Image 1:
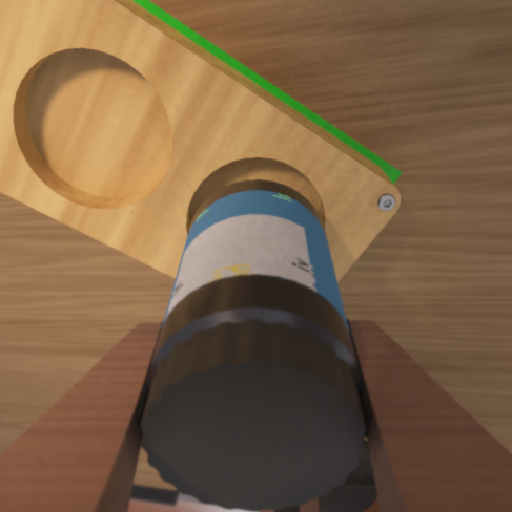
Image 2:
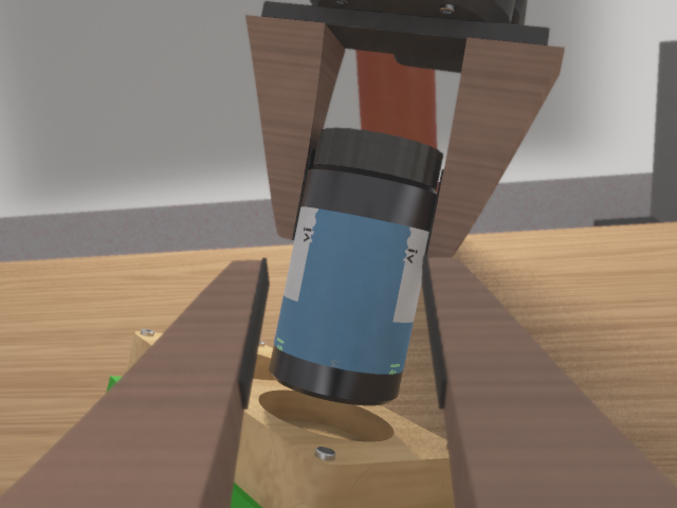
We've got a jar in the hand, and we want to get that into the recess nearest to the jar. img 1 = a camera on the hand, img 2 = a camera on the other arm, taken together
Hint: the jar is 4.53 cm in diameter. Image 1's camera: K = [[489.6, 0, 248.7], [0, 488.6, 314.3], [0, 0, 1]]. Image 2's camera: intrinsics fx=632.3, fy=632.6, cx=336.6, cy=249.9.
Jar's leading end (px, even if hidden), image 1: (256, 243)
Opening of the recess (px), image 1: (255, 227)
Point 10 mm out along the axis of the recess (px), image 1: (256, 239)
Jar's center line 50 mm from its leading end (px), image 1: (254, 335)
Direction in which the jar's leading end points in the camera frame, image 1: [0.02, -0.58, 0.82]
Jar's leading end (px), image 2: (332, 386)
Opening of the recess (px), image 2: (326, 413)
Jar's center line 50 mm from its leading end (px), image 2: (361, 243)
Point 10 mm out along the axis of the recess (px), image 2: (333, 385)
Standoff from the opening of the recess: 10.1 mm
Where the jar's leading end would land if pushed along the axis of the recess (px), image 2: (325, 414)
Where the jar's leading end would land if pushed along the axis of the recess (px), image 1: (255, 230)

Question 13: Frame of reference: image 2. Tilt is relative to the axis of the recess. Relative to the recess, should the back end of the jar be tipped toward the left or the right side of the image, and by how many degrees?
Toward the right side, 3 degrees

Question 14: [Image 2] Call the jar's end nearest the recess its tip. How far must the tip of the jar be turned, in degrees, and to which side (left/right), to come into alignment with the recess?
3 degrees, left

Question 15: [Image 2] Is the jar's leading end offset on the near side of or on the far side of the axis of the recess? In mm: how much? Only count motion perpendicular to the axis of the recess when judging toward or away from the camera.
Near side, 1.3 mm
